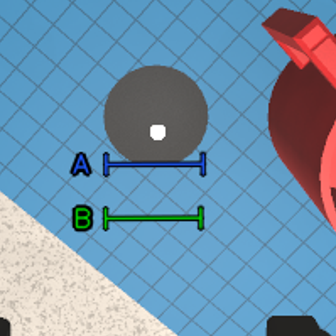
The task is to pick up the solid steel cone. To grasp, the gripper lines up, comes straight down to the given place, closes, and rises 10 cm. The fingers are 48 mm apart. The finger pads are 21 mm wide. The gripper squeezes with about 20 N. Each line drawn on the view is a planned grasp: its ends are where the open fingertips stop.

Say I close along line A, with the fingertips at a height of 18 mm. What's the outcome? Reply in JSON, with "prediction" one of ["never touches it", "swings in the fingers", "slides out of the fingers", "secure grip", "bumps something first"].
{"prediction": "slides out of the fingers"}
